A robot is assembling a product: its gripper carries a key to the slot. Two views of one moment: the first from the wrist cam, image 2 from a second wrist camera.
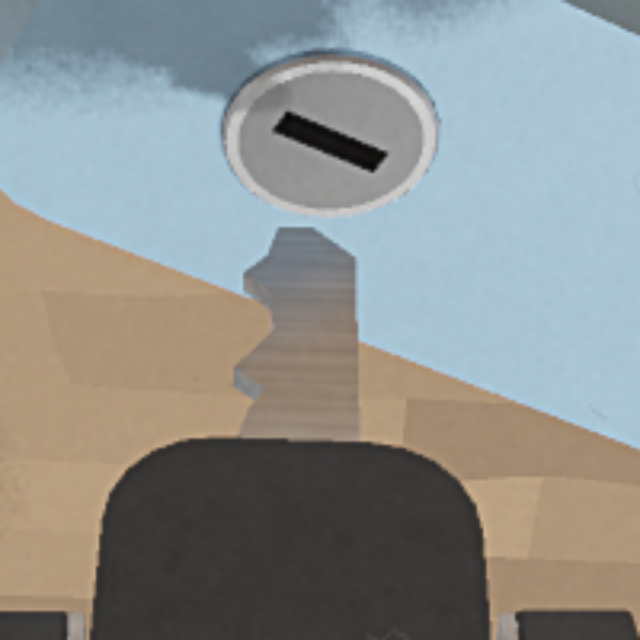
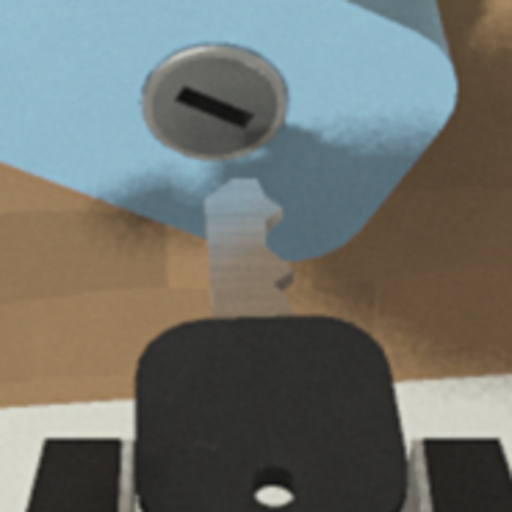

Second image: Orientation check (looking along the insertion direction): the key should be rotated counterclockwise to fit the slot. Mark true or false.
False
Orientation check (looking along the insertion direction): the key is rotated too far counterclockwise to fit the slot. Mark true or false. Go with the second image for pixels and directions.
True
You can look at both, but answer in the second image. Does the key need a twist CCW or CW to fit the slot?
It needs a 28° twist CW.
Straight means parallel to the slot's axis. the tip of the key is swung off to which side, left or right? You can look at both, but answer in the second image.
left
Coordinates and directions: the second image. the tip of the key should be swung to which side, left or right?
right
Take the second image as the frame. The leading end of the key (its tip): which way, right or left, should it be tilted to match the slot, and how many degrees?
Right, 2°
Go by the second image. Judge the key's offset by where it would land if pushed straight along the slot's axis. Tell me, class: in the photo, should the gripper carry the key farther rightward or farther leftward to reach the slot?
It should carry it farther leftward.
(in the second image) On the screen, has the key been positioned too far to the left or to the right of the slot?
It has been positioned too far to the right.
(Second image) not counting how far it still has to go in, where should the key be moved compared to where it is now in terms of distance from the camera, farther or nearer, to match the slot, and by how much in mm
nearer, 2 mm
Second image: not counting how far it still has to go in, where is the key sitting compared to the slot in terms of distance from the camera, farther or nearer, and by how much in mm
farther, 2 mm
